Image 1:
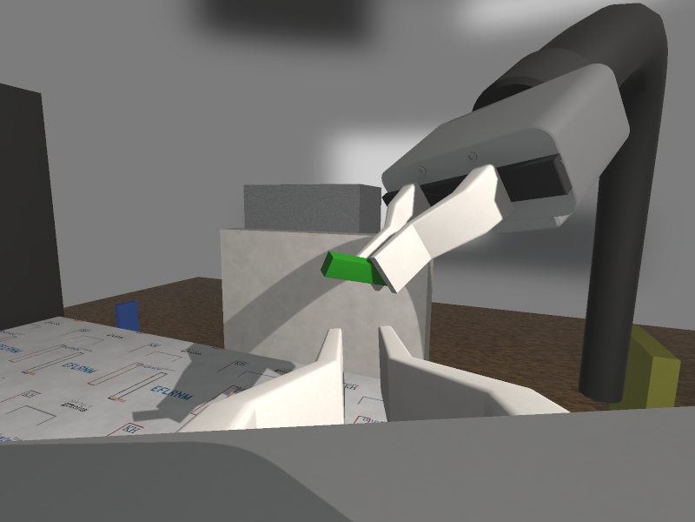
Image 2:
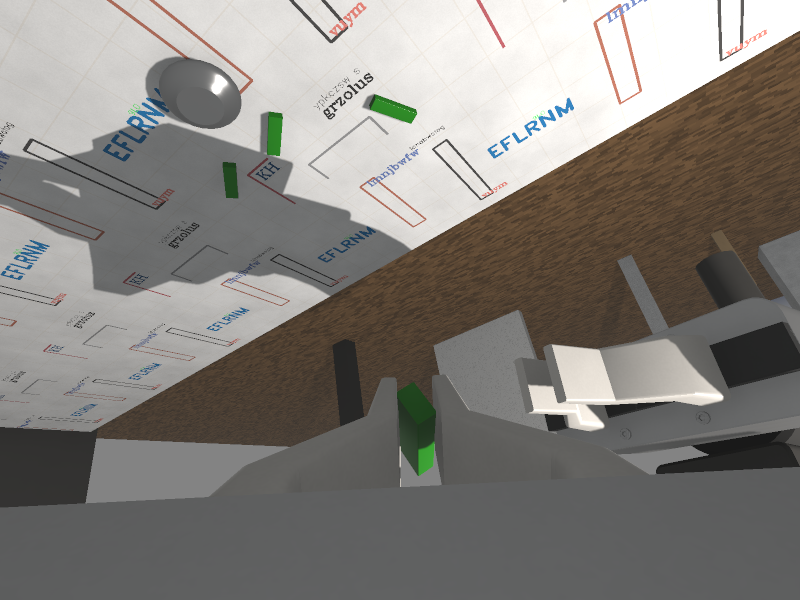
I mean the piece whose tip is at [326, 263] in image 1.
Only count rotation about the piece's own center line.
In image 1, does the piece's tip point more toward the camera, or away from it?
Toward
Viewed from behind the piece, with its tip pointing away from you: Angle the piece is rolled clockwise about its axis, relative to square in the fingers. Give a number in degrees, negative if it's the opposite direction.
-31
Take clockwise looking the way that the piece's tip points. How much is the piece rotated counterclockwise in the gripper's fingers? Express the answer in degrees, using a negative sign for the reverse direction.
31
